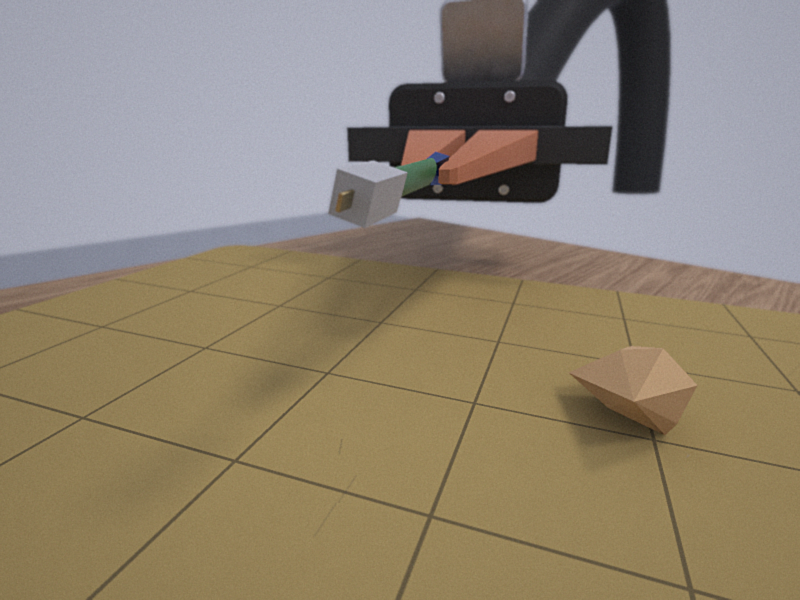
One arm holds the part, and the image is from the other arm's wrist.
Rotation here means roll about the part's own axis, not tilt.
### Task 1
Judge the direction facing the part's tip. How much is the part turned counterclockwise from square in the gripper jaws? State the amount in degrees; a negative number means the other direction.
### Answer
-16
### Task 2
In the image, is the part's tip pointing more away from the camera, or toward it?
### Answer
toward
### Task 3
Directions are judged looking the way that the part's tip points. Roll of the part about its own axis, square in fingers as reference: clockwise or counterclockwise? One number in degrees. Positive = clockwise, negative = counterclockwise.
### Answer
-16
